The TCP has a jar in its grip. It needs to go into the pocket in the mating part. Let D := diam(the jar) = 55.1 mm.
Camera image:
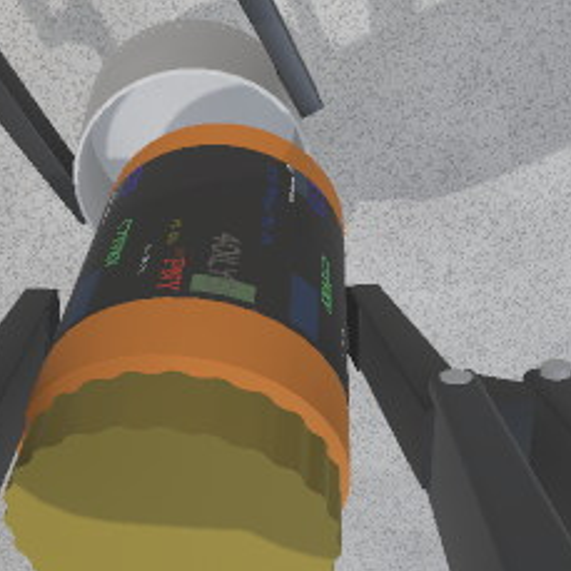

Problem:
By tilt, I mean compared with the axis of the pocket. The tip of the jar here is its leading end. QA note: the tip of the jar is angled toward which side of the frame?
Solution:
Right
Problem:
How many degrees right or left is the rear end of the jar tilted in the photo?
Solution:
8° left.
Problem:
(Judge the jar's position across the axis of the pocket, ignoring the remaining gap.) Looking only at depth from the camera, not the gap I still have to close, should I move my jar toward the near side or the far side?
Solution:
Toward the far side.
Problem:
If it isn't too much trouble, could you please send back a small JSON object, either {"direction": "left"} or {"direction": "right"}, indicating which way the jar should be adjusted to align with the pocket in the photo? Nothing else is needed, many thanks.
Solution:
{"direction": "left"}
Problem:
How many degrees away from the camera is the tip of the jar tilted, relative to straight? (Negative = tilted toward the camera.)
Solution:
-2°
